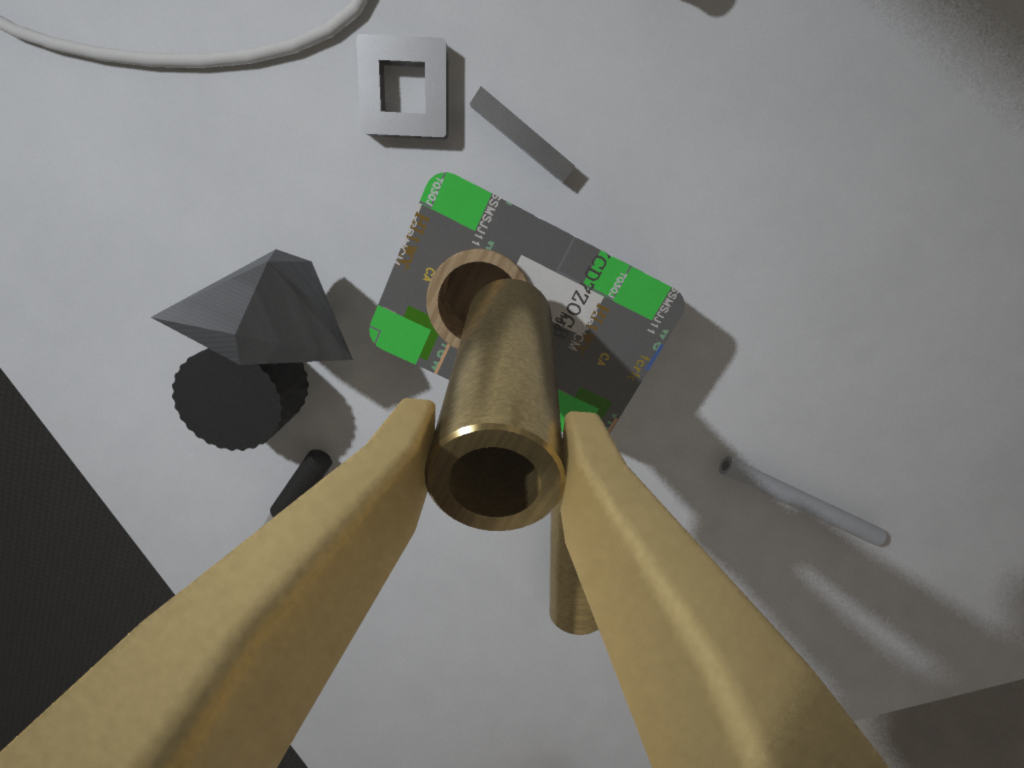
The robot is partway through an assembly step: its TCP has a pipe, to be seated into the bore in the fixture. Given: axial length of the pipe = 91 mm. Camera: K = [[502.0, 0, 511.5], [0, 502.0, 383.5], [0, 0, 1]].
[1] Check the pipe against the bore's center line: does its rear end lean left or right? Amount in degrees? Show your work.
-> Tip at [510, 318]
50 mm back along its center line: [503, 387]
If it were straight, that would be at [507, 356]
The difference has a component of 4.3 px left
At about 3.5 px/mm, that's 4.3 / 3.5 = 1.2 mm
Its rear end leans asin(1.2 / 50) = 1° that way, so its tip points right
=> 1° left

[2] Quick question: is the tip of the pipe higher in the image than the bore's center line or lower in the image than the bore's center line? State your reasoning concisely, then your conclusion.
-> Tip at [510, 318], bore at [479, 303]
Gap along the axis ≈ 8.3 mm
Pushed straight in, it lands at [510, 314]
Its miss has a component of 10.2 px down in the image
Scale that way ≈ 2.54 px/mm
Offset = 10.2 / 2.54 = 4.0 mm
=> lower

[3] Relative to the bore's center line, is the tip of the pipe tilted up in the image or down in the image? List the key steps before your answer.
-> Tip at [510, 318]
50 mm back along its center line: [503, 387]
If it were straight, that would be at [507, 356]
The difference has a component of 31.8 px down in the image
At about 3.32 px/mm, that's 31.8 / 3.32 = 9.6 mm
Its rear end leans asin(9.6 / 50) = 11° that way, so its tip points up in the image
=> up

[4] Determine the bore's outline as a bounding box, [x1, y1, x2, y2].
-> [437, 261, 520, 344]

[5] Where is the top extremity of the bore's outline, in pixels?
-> [478, 261]

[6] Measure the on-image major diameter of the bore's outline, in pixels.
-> 84

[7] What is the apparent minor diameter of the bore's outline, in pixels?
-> 81

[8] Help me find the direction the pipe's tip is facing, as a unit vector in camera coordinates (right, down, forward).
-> [0.03, -0.51, 0.86]
